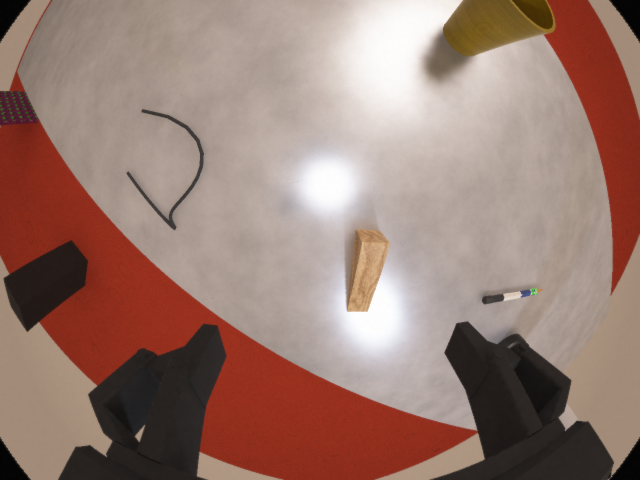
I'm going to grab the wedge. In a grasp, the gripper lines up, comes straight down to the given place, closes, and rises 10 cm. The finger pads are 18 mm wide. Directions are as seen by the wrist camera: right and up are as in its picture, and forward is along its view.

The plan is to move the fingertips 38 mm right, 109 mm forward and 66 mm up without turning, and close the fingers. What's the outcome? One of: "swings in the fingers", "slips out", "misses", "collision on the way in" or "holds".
misses

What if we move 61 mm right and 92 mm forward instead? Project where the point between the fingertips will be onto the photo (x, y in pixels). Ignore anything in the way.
(406, 292)

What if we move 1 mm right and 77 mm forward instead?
(333, 299)

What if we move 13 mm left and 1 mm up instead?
(308, 346)

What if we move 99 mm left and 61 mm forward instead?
(191, 299)
